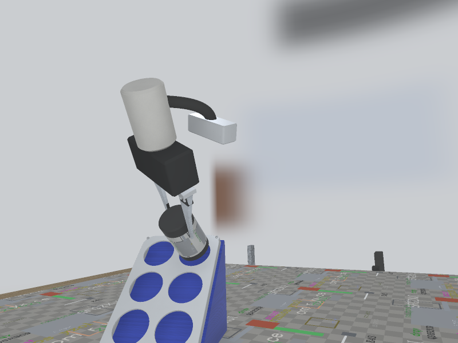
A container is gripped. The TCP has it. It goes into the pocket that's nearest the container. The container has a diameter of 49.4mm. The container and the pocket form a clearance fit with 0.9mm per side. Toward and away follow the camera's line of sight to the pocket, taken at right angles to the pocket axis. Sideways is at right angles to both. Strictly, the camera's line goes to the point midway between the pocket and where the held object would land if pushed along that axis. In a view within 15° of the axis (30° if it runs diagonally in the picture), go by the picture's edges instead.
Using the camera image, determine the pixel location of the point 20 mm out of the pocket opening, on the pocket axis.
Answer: x=191, y=244

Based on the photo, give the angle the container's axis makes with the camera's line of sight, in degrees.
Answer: 42

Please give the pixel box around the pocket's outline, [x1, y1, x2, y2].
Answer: [179, 240, 210, 265]

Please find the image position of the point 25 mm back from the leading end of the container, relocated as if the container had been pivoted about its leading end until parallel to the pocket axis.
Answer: x=190, y=237

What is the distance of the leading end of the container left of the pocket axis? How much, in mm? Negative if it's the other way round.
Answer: -3

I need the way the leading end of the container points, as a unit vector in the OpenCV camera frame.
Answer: [0.31, 0.71, 0.64]

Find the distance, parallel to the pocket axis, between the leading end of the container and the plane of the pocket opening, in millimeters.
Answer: 10 mm

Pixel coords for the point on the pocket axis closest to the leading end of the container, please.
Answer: x=193, y=248

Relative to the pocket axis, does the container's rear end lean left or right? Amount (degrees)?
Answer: 9 deg left

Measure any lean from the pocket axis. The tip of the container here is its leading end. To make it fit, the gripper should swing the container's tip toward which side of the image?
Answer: Left

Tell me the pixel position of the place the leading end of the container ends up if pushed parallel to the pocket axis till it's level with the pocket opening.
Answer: x=196, y=251

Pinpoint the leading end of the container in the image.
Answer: x=194, y=247

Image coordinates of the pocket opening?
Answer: x=194, y=252
